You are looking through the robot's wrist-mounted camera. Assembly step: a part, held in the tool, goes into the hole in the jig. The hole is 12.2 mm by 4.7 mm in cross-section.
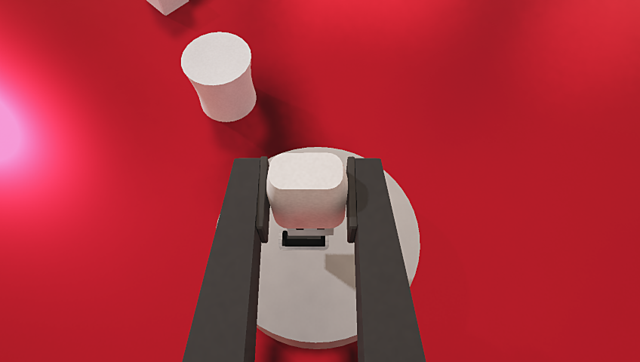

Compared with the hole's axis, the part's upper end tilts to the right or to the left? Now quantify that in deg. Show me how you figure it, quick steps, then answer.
Tip at (311, 227)
30 mm back along its center line: (306, 177)
If it were straight, that would be at (307, 174)
The difference has a component of 1.6 px to the left
At about 4.92 px/mm, that's 1.6 / 4.92 = 0.3 mm
Its upper end leans asin(0.3 / 30) = 1° that way, so its tip points to the right
Final answer: 1° left
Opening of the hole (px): (303, 238)
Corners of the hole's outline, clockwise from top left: (282, 230), (325, 230), (325, 246), (281, 246)
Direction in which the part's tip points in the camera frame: [0.01, 0.44, 0.90]
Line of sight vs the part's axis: 20°
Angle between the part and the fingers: 88°
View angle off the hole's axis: 20°
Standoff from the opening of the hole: 8.6 mm
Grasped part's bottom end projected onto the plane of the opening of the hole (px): (311, 238)
